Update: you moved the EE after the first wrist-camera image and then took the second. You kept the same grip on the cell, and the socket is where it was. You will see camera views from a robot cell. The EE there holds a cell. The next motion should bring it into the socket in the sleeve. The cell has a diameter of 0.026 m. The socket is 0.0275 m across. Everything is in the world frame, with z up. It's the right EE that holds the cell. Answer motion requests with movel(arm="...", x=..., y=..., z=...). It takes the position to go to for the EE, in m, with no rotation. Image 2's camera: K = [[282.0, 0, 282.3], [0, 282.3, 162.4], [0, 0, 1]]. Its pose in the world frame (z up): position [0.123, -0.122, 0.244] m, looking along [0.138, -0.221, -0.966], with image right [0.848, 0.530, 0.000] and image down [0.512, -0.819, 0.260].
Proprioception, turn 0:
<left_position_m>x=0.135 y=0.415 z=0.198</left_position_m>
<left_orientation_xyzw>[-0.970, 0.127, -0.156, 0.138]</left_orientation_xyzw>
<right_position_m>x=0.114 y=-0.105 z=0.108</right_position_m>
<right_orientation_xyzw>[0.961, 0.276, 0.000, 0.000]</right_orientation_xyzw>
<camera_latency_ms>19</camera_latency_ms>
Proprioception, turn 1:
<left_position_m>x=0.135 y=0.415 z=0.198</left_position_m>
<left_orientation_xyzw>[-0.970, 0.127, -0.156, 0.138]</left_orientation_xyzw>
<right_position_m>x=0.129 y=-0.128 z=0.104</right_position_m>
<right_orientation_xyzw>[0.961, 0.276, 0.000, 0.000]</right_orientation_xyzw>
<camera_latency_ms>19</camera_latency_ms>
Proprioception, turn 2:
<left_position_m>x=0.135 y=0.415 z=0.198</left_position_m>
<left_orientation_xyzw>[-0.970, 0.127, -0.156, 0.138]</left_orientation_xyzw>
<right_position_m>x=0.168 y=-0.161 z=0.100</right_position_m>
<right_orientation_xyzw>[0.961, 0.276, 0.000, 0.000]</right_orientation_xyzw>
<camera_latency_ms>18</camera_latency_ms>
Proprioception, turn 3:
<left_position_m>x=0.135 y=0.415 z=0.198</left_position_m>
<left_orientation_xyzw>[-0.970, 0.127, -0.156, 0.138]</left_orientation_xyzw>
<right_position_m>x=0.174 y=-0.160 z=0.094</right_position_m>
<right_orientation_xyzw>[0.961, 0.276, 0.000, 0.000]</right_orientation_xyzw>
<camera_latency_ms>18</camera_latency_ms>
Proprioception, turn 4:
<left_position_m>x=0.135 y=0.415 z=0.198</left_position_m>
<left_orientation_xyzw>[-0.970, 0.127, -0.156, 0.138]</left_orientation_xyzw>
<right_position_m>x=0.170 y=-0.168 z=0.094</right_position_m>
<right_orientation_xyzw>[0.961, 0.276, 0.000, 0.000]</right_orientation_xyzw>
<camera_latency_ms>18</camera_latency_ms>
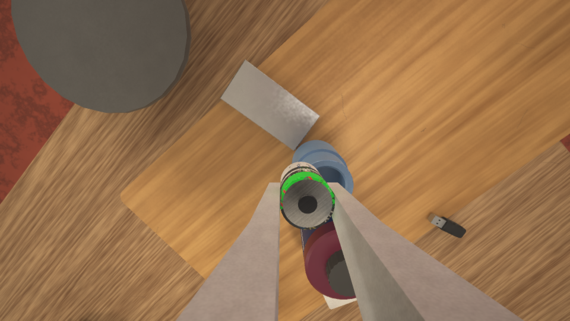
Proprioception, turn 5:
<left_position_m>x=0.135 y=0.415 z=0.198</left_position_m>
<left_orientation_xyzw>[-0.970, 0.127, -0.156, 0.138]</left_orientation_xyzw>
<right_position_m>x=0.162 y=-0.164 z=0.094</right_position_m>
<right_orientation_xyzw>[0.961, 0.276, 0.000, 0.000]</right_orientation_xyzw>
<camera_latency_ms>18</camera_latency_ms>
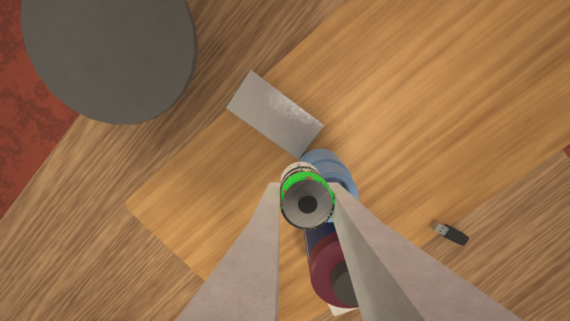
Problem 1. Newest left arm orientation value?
[-0.970, 0.127, -0.156, 0.138]
